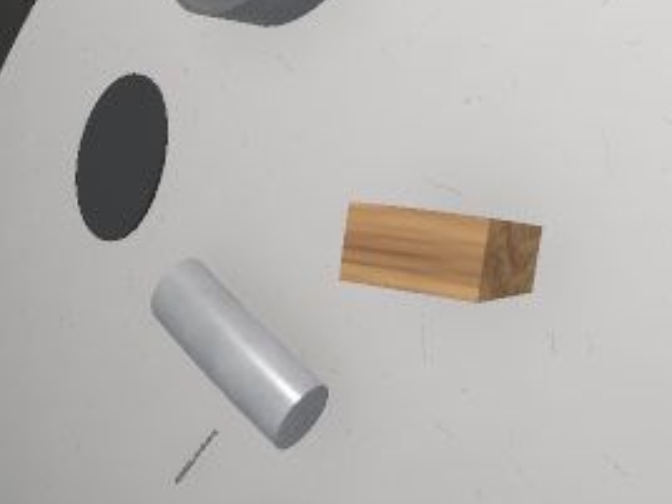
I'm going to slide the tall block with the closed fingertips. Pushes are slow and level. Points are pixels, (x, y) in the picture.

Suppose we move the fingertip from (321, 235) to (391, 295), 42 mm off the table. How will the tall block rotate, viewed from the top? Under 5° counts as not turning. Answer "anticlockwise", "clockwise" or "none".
anticlockwise
